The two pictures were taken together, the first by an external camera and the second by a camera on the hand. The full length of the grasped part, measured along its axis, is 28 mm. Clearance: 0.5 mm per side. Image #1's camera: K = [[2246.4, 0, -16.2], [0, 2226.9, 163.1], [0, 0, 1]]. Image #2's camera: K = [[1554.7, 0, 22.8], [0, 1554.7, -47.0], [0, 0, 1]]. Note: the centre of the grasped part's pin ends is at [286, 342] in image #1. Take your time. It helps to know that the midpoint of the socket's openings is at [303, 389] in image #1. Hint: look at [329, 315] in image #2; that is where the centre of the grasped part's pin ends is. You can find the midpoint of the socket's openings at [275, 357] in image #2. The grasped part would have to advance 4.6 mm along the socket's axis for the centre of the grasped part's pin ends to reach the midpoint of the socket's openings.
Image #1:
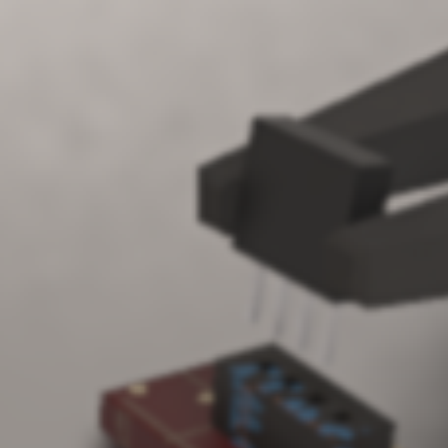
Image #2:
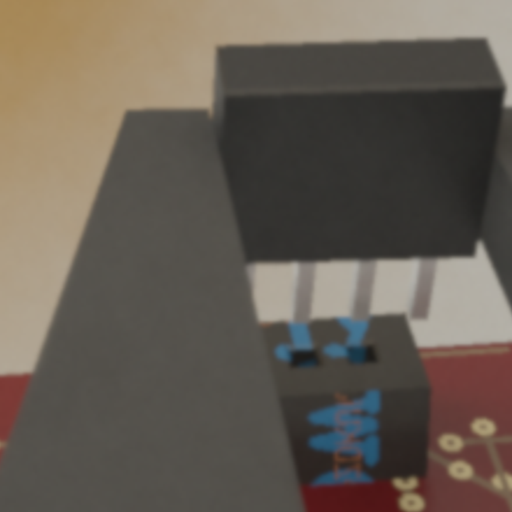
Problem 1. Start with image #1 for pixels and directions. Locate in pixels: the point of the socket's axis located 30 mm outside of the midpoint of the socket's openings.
[321, 178]
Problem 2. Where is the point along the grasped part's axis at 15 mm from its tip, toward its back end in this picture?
[305, 234]
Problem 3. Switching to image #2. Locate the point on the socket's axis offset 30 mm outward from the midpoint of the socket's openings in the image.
[272, 65]
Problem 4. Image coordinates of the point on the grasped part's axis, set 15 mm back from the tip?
[344, 188]
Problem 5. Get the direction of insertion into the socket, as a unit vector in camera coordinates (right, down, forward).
[0.08, 0.90, 0.44]
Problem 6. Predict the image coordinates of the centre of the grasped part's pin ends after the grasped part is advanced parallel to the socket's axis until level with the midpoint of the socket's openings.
[328, 357]
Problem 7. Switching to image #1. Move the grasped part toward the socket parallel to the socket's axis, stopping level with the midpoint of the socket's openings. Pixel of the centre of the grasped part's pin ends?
[283, 373]
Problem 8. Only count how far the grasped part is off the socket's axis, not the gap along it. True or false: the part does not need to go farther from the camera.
True
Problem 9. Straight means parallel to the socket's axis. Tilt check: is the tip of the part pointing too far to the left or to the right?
left
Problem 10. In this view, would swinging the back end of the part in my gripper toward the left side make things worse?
No
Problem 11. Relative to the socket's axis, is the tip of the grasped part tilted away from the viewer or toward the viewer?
Toward
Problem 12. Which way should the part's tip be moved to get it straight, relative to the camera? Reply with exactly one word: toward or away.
away
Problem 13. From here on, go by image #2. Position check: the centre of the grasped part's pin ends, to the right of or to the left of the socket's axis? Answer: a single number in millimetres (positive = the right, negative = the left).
4.6
